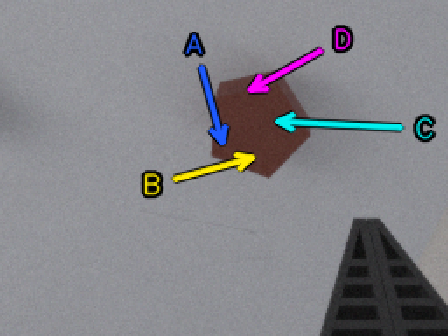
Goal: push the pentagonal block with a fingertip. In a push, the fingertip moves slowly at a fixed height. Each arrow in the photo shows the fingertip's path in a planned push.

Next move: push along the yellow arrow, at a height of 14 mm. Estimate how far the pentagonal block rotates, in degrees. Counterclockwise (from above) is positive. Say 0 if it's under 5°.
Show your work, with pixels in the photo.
The push goes from [175, 178] to [251, 157].
In the photo, it goes mostly right.
The center of mass is at [257, 121].
The push's line passes below the center of mass.
Pushing right, below the center of mass, turns it counterclockwise.
Answer: 21
